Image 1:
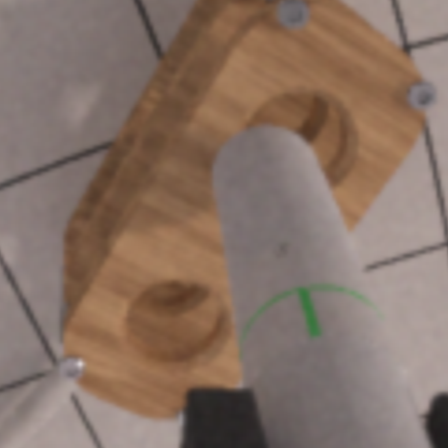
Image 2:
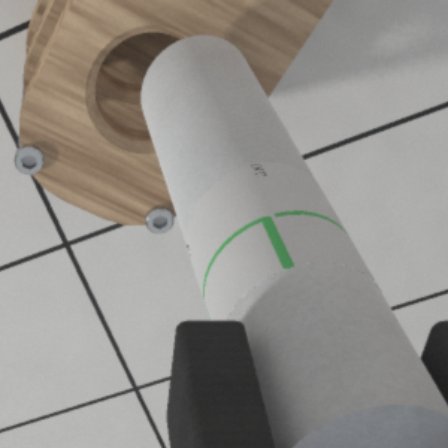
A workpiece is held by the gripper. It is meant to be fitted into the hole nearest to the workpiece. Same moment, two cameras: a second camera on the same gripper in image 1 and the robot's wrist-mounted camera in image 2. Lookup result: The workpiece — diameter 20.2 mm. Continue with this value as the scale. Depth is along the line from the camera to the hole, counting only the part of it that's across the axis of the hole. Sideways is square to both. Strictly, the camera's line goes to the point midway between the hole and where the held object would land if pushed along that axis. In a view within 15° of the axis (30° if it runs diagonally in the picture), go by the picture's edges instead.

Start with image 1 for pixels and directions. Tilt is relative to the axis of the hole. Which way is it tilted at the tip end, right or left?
right
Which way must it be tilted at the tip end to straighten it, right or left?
left
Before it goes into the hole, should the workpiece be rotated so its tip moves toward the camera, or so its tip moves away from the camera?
It should be rotated so its tip moves toward the camera.
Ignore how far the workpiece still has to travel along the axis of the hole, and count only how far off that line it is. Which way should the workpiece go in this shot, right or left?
It should go right.
